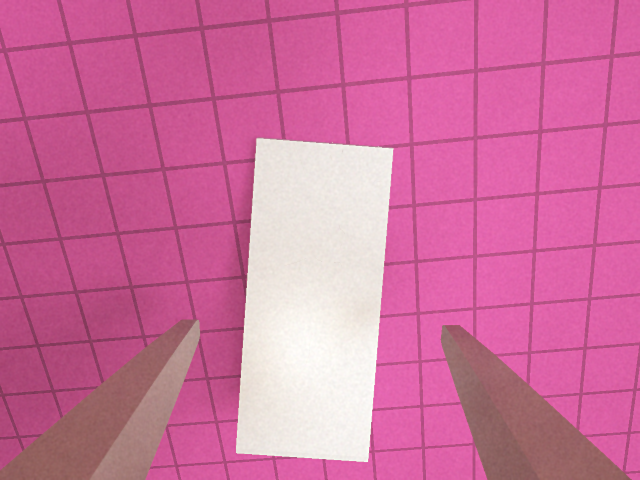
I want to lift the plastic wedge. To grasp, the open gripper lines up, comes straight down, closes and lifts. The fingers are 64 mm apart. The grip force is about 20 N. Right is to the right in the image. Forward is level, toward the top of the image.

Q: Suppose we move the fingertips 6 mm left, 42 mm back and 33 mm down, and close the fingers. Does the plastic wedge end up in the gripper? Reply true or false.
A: true

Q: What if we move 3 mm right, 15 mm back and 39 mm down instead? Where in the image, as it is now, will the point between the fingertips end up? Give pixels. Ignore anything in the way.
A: [328, 311]

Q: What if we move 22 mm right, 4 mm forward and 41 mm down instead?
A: [386, 257]

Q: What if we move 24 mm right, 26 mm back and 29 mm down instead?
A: [390, 356]

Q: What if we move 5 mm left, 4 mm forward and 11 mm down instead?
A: [302, 298]

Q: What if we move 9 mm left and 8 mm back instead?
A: [285, 357]
